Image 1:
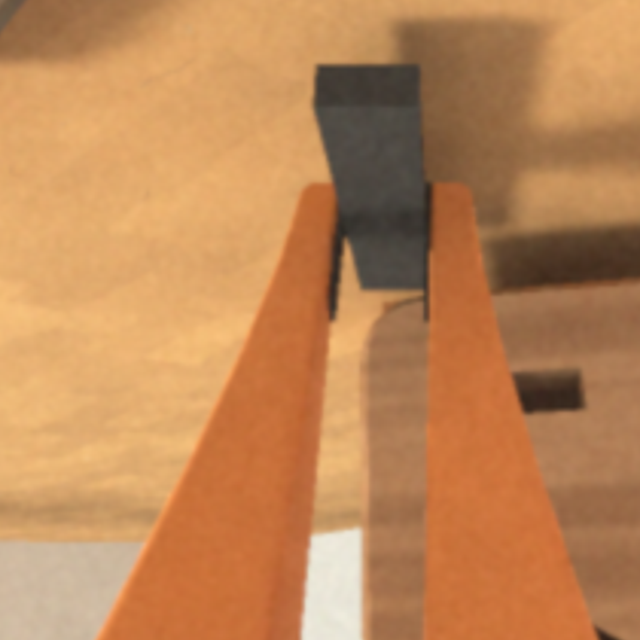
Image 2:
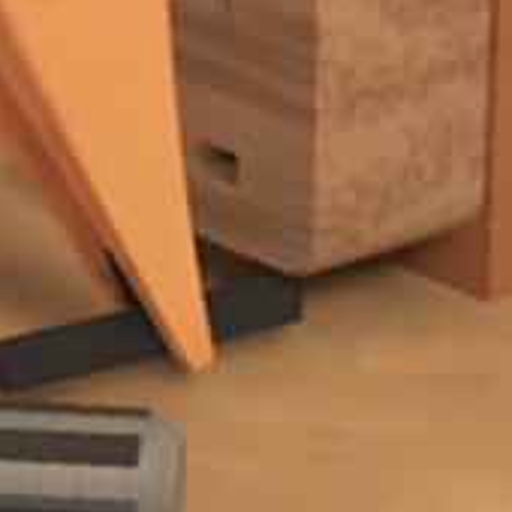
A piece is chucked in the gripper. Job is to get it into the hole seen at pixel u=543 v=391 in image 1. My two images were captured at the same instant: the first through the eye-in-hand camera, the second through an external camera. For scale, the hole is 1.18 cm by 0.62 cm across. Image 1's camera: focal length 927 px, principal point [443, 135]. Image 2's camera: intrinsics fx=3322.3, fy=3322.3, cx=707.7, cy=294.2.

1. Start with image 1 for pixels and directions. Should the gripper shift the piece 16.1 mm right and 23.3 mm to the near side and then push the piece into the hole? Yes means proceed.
No. Tilt the piece's tail end 6° left, pivoting on its tip. Turn it 3° counterclockwise, as seen from its tail end. Then make that move, and guide it straight in.
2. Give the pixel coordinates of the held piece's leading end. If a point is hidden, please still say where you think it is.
[394, 275]
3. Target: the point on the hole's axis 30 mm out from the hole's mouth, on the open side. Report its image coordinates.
[541, 338]
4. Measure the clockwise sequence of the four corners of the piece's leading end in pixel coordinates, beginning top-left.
[361, 260], [428, 260], [428, 290], [360, 290]
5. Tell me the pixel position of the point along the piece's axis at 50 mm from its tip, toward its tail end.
[372, 126]
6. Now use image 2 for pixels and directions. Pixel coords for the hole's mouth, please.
[216, 162]
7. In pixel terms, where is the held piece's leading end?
[285, 298]
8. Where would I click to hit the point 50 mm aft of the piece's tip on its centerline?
[35, 358]
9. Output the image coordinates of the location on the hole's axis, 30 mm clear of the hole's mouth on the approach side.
[80, 199]
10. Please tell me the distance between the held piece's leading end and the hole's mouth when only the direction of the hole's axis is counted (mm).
2.0 mm
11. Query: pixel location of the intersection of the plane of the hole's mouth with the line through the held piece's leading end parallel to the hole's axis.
[294, 295]
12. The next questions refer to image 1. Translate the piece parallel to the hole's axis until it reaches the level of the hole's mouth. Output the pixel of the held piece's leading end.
[396, 279]
